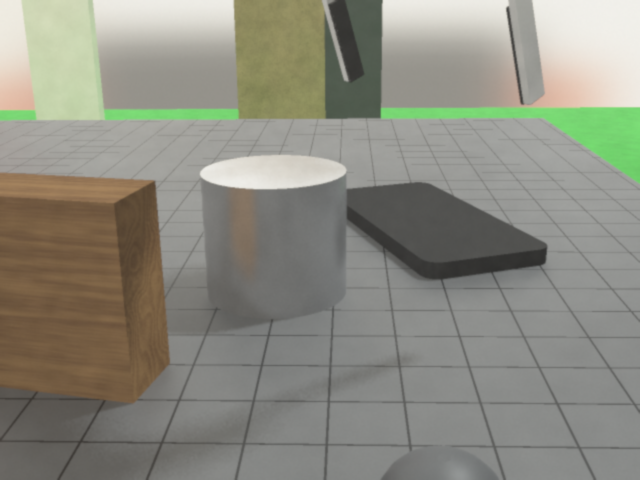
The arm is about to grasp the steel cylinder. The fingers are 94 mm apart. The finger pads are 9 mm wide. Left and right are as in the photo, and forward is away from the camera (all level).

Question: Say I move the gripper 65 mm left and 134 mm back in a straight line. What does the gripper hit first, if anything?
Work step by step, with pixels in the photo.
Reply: Path of the gripper's tip: (433, 88) to (253, 158)
Height above the table: 93 mm to 93 mm
Nothing is in the way.
Answer: Nothing
